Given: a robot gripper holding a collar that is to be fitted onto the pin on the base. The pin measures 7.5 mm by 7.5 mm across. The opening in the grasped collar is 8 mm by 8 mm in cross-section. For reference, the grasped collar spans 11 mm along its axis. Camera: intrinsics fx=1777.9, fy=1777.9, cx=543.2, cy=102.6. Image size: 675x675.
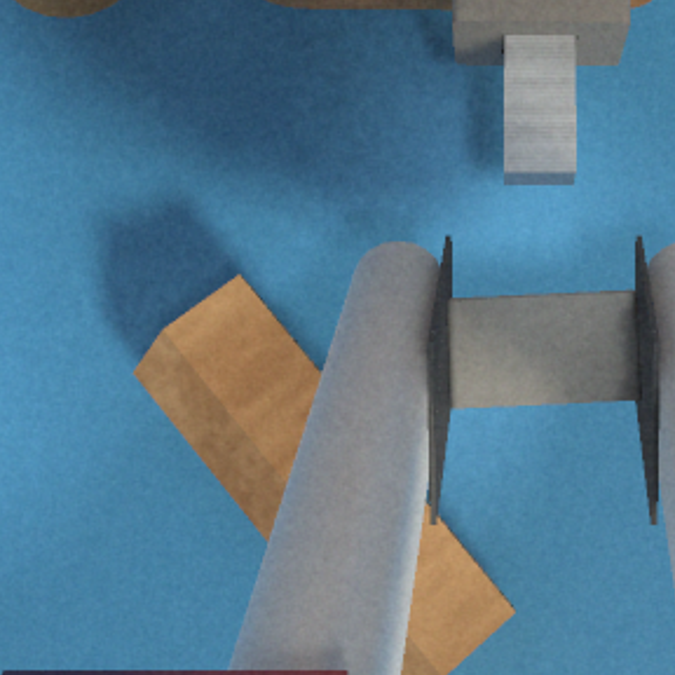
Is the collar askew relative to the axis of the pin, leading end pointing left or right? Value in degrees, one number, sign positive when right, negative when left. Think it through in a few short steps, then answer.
Leading end at (541, 297)
10 mm back along its center line: (545, 397)
If it were straight, that would be at (541, 397)
The difference has a component of 4.5 px right
At about 9.95 px/mm, that's 4.5 / 9.95 = 0.5 mm
Its back end leans asin(0.5 / 10) = 3° that way, so its leading end points left
Answer: -3

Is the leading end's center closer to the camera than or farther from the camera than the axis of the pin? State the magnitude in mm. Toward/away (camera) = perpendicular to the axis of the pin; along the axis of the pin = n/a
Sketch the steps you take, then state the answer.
Leading end at (541, 297), pin at (539, 179)
Gap along the axis ≈ 13.3 mm
Pushed straight on, it lands at (541, 168)
Its miss has a component of 10.3 px closer to the camera
Scale that way ≈ 1.78 px/mm
Offset = 10.3 / 1.78 = 5.8 mm
Answer: 5.8 mm closer

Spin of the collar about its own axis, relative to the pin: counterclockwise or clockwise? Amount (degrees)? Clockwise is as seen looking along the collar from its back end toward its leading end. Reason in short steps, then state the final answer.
Across its leading end, its midline runs from (450, 301) to (632, 293)
Matched to the pin, that would run from (450, 301) to (631, 293)
So it's rolled about 2° counterclockwise
Answer: 2° counterclockwise

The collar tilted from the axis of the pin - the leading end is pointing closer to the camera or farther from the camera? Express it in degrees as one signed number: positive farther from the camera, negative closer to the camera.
-4
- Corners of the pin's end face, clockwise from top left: (503, 172), (576, 172), (573, 185), (503, 185)
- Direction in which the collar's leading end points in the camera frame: [-0.05, -0.99, 0.15]
